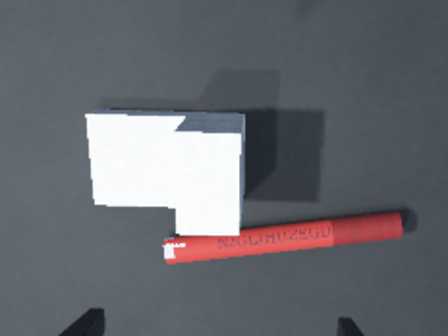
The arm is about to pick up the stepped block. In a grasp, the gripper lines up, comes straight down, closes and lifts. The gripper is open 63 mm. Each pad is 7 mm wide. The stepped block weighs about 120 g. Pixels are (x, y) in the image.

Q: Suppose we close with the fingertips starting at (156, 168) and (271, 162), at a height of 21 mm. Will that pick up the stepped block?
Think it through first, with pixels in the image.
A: Way in: clear.
The fingers overlap it by 37 mm from their tips.
Width at the pads: 31 mm
Once gripped, the pads press on it about 5° from head-on.
Weight: about 120 g
Center of mass: (187, 166), 14 mm horizontally from the middle of where it's gripped
The pads can hold that.
Answer: Yes.
